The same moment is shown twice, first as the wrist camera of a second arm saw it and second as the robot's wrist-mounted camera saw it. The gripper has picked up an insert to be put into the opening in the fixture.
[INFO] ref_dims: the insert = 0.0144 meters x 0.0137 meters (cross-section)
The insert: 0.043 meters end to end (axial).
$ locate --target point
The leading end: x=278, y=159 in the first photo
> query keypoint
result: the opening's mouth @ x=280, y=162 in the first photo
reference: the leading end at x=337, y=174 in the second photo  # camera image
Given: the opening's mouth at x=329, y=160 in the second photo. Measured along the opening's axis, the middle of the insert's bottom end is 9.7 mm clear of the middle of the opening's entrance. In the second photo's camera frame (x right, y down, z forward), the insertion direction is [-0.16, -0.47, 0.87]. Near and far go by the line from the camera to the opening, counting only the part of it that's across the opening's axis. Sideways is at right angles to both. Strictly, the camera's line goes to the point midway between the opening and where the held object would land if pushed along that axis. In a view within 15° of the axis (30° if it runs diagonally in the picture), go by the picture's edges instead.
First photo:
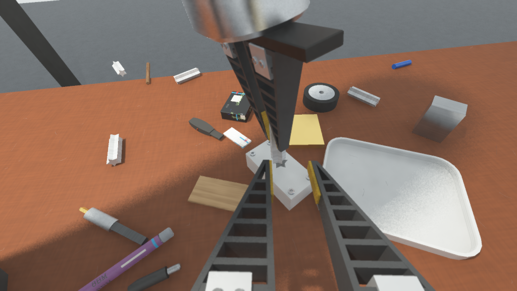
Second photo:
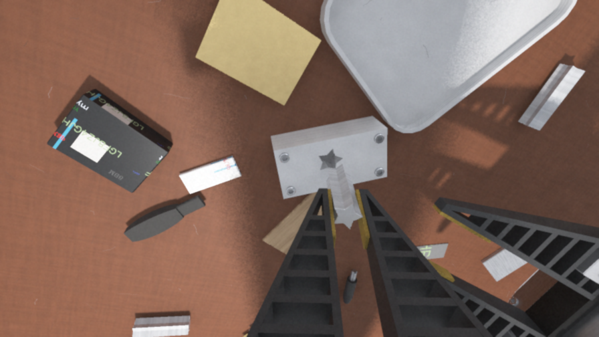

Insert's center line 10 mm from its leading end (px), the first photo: x=277, y=152
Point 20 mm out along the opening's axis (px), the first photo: x=280, y=150
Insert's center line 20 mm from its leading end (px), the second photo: x=341, y=191
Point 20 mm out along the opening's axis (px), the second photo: x=338, y=176
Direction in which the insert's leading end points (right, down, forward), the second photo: [0.01, -0.43, 0.90]
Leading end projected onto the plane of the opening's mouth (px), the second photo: x=332, y=166
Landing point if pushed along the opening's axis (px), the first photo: x=277, y=165
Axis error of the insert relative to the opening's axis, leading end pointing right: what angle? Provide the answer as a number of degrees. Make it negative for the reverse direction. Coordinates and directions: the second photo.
8
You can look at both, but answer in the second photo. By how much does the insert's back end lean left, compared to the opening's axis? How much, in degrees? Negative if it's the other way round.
8
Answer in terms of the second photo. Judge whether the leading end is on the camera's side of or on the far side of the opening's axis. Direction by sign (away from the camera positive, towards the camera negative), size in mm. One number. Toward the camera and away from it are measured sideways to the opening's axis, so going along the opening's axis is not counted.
5
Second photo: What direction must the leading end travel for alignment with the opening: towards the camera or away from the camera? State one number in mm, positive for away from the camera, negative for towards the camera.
-5
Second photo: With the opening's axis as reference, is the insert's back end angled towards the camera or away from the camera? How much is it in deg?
7° towards
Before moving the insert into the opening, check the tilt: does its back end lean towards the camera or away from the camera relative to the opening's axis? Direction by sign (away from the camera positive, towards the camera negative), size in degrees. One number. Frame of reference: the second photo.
-7
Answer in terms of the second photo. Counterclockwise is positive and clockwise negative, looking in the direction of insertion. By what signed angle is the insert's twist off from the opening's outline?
-11°
